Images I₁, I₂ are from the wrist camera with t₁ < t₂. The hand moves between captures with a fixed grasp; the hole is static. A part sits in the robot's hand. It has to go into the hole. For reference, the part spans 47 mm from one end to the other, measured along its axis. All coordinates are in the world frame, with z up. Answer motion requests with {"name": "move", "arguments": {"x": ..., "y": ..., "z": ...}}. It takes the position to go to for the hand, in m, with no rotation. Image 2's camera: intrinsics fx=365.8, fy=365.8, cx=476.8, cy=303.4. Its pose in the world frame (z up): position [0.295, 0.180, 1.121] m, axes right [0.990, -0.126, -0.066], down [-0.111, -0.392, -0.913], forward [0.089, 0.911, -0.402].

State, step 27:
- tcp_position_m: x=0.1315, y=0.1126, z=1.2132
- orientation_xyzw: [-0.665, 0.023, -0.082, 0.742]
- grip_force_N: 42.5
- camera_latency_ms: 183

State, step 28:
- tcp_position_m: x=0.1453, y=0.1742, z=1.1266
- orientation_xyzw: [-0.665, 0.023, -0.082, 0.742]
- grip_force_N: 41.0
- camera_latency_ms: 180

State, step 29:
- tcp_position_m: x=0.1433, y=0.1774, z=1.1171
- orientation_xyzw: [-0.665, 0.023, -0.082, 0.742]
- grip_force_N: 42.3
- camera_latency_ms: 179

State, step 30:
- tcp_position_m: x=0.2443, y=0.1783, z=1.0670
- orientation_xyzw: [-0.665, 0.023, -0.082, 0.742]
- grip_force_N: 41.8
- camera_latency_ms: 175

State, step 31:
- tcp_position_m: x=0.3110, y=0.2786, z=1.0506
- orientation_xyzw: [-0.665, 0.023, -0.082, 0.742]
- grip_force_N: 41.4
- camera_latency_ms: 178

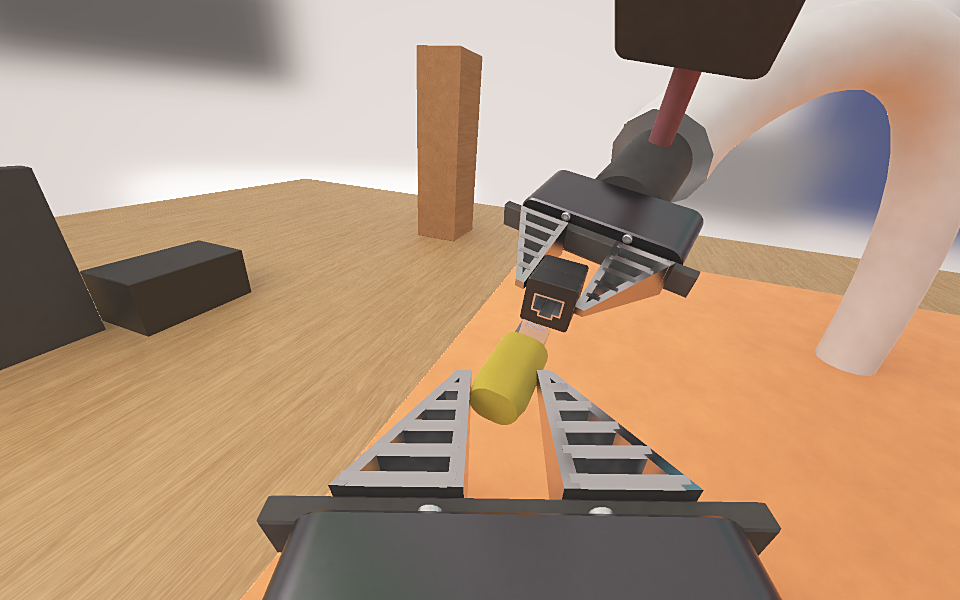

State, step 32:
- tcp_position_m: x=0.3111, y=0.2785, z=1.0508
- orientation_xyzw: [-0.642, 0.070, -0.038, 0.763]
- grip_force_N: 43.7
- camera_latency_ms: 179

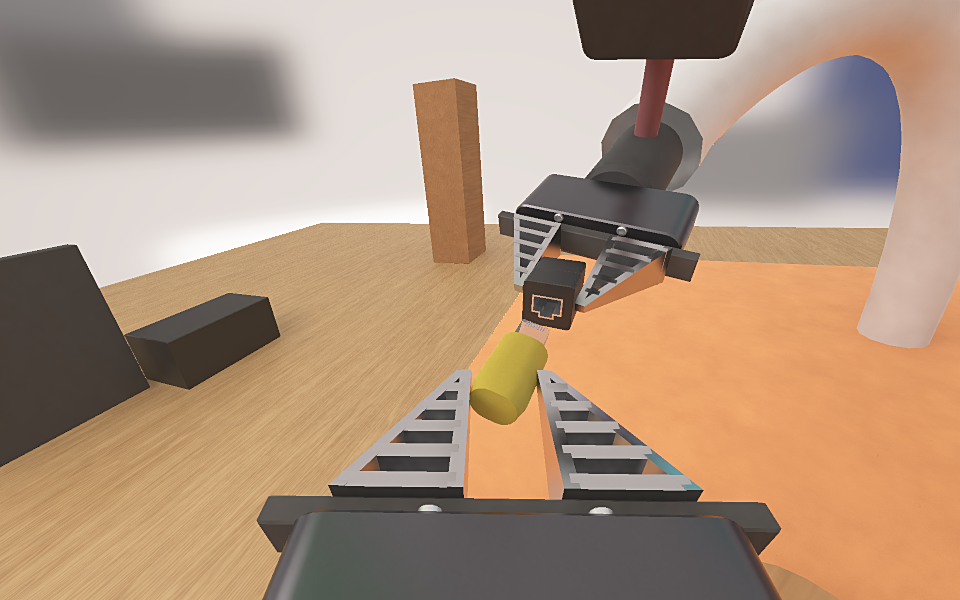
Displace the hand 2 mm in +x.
{"name": "move", "arguments": {"x": 0.3131, "y": 0.2785, "z": 1.0508}}
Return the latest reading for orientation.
[-0.642, 0.070, -0.038, 0.763]
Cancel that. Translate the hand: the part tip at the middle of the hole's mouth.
{"name": "move", "arguments": {"x": 0.3212, "y": 0.2953, "z": 1.0531}}
